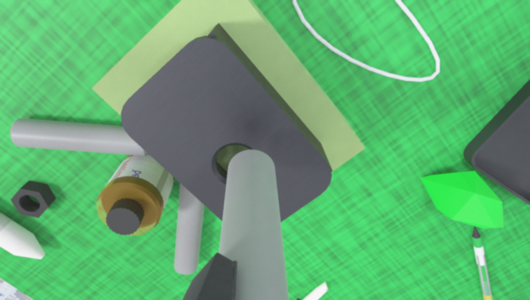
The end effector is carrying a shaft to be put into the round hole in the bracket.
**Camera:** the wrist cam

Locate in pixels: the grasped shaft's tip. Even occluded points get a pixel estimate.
[251, 167]

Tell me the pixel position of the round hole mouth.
[236, 165]

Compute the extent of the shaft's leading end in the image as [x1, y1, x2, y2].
[232, 151, 270, 183]

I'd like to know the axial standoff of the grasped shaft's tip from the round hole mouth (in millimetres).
21.8 mm

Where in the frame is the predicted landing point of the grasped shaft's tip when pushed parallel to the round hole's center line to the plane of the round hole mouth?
[251, 148]

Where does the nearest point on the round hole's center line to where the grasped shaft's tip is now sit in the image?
[234, 186]

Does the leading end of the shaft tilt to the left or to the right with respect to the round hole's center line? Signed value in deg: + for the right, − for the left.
0

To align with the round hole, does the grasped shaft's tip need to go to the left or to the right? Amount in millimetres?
left, 7.7 mm

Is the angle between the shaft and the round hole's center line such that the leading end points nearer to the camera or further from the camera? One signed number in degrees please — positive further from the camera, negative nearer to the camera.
-3

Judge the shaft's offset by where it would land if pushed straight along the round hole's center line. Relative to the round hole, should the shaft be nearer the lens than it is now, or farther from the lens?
Farther

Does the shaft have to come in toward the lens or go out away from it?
out
